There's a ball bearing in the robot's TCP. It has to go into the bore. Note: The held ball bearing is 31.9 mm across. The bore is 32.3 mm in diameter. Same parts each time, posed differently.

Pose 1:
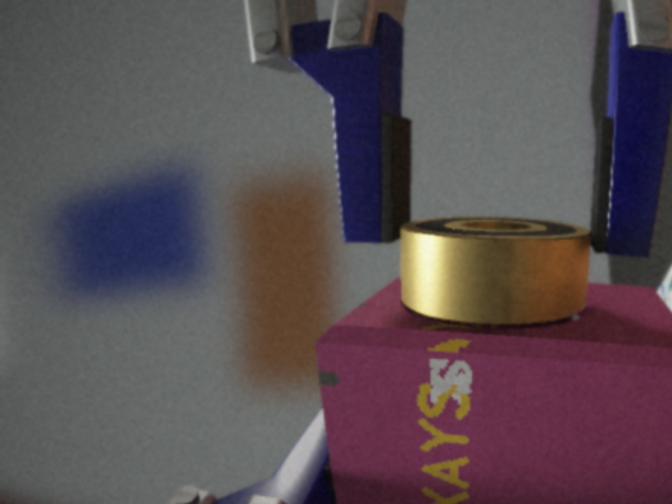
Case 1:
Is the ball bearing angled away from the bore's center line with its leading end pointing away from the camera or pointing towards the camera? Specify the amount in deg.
0 degrees
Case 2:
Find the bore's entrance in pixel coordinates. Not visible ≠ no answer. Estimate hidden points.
(495, 299)
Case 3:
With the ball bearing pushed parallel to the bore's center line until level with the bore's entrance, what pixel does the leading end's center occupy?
(493, 304)
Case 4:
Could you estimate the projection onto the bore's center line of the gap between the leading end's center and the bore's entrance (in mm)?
1.6 mm

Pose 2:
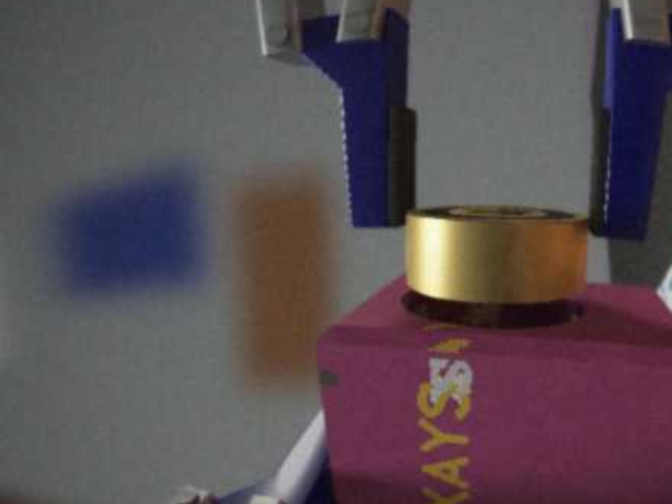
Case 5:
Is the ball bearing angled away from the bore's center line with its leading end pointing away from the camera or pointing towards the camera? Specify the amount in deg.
0 degrees
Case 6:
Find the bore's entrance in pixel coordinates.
(495, 299)
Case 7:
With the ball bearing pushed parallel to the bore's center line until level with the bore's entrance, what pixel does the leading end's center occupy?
(495, 299)
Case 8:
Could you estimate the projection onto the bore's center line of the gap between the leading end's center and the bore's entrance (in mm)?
3.6 mm

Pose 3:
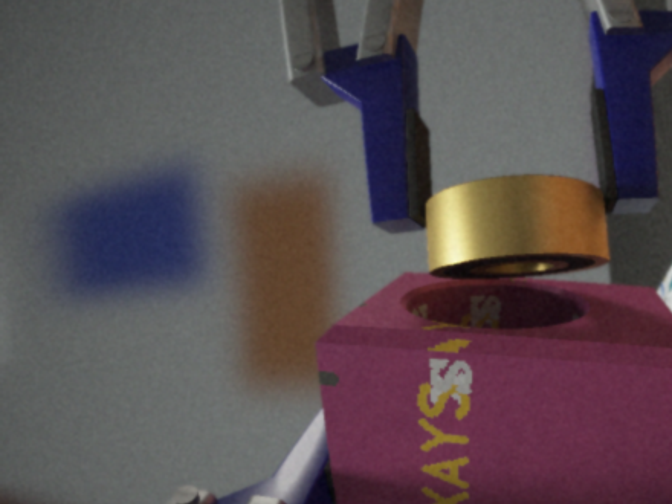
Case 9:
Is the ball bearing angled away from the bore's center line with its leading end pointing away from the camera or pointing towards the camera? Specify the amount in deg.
Towards, 19 degrees
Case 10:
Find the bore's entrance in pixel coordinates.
(495, 299)
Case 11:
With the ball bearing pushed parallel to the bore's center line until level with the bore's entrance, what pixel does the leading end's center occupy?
(517, 301)
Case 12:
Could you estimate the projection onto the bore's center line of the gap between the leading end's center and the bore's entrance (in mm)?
6.1 mm

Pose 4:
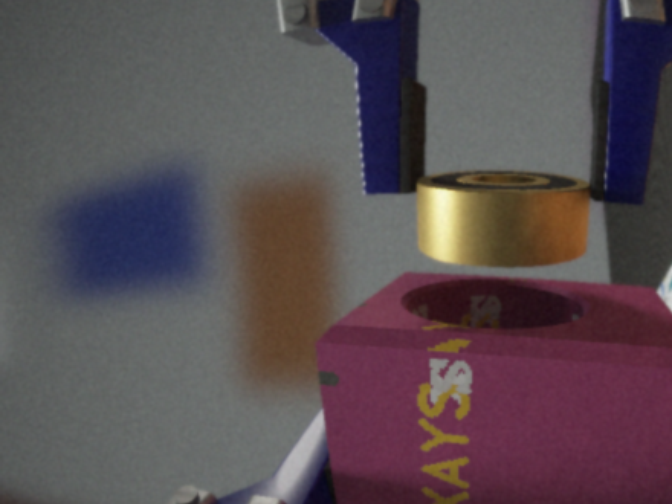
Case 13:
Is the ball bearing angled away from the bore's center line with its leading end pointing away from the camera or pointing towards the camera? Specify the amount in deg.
Away, 6 degrees
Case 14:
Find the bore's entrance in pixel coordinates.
(495, 299)
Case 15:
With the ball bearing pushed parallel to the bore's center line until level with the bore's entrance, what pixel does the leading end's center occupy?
(500, 290)
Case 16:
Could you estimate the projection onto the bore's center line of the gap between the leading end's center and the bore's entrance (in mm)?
9.4 mm

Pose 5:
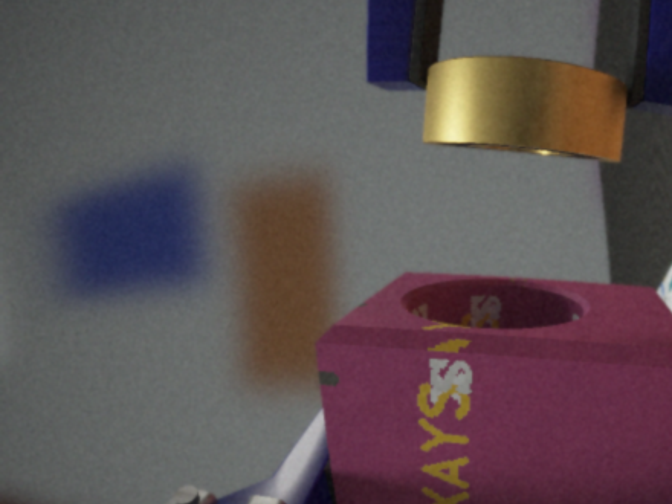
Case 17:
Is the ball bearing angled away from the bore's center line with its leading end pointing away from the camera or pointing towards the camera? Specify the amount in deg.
0 degrees
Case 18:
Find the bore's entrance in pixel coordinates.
(495, 299)
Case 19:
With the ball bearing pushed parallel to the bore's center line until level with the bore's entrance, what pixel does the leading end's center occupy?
(514, 307)
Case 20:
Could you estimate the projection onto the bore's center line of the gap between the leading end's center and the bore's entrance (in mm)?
26.8 mm

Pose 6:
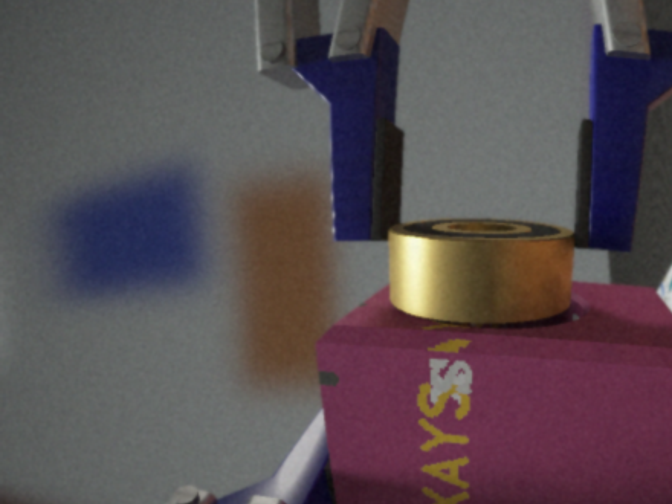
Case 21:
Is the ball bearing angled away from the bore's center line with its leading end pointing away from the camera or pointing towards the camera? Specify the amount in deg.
0 degrees
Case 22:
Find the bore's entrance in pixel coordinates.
(495, 299)
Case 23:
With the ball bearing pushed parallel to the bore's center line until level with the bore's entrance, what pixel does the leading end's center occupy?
(480, 301)
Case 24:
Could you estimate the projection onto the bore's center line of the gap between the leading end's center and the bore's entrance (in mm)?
1.0 mm

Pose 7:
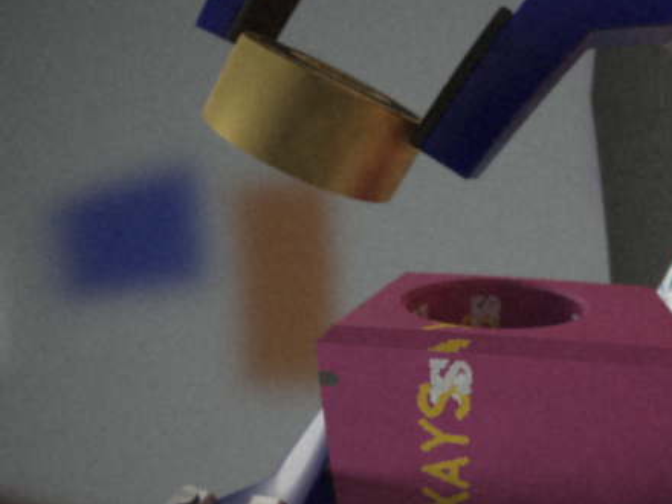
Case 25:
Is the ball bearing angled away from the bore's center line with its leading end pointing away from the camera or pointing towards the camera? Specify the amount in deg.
Away, 10 degrees
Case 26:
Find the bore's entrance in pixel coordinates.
(495, 299)
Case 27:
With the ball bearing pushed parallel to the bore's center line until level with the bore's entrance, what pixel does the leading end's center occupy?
(309, 322)
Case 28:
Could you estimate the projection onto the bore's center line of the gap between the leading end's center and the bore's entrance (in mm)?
27.0 mm

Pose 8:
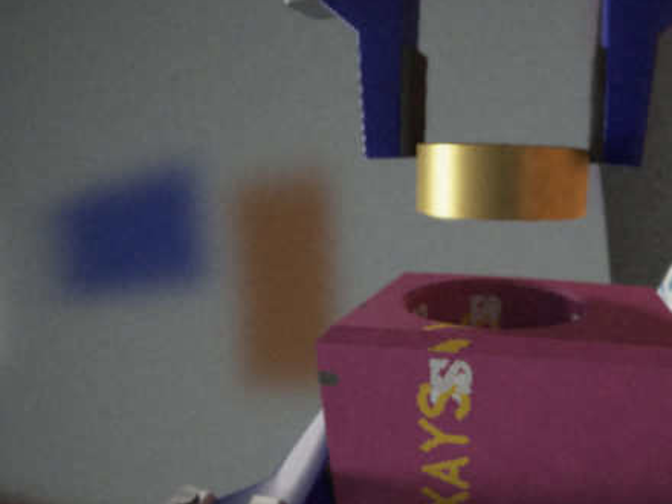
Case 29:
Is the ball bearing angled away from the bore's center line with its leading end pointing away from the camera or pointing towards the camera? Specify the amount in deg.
Away, 2 degrees
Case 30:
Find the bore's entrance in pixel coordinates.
(495, 299)
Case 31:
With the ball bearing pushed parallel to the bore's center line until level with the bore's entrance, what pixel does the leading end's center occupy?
(498, 289)
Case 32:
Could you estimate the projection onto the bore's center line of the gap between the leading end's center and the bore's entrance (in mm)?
15.9 mm
